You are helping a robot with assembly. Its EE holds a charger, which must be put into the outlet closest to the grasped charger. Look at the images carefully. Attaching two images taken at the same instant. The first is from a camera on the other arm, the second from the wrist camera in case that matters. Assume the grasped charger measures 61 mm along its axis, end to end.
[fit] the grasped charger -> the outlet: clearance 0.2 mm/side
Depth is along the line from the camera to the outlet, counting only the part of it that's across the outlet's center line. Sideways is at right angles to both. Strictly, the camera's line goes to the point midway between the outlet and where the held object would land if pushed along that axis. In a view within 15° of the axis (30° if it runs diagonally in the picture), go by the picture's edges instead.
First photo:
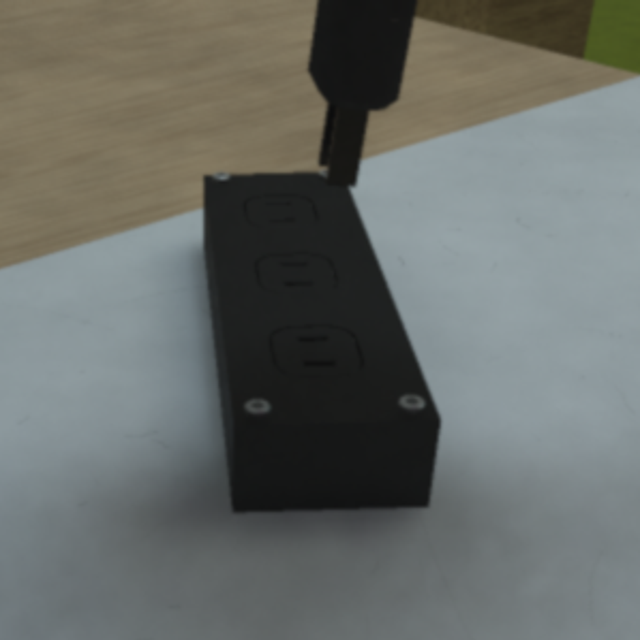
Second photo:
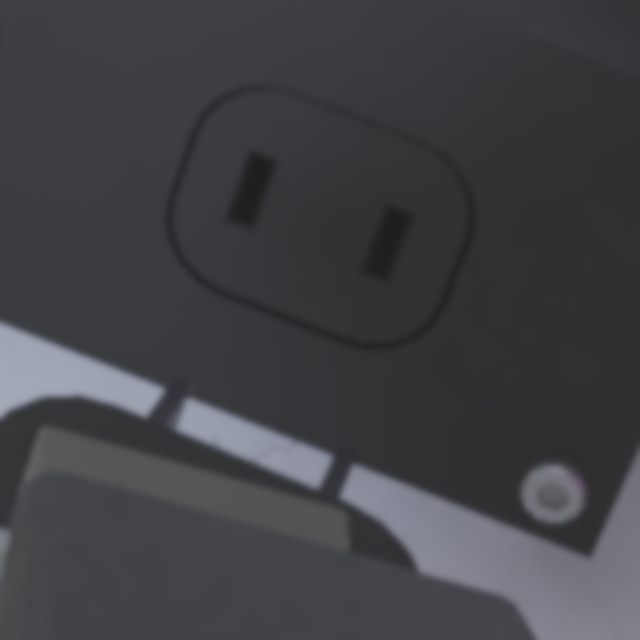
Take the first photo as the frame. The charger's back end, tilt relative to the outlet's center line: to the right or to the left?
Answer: right
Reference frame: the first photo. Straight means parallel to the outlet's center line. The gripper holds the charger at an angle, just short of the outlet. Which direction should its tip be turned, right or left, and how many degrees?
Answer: Right, 6 degrees
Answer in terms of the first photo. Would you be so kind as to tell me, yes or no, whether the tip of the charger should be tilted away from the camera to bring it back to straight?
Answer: Yes
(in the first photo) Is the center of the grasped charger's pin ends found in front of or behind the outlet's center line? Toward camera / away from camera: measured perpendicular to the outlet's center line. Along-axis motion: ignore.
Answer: in front
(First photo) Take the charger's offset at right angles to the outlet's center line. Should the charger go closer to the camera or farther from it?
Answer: Farther
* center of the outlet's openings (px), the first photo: (315, 350)
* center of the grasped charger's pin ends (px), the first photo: (336, 176)
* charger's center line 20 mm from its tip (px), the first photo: (352, 76)
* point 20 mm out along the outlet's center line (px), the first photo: (320, 270)
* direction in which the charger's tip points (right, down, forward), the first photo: [-0.08, 0.80, 0.60]
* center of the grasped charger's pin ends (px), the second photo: (252, 450)
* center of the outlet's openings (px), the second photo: (318, 219)
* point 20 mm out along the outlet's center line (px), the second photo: (271, 318)
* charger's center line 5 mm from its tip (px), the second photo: (237, 477)
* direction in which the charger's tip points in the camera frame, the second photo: [0.18, -0.24, 0.96]
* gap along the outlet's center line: 42 mm
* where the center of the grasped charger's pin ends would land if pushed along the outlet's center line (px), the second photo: (355, 216)
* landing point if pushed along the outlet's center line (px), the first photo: (323, 355)
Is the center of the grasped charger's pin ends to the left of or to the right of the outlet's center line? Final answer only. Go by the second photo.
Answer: right
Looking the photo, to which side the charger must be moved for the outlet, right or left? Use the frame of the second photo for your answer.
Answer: Left
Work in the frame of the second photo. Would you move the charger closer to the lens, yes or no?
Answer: No
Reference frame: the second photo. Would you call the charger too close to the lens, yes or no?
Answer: Yes
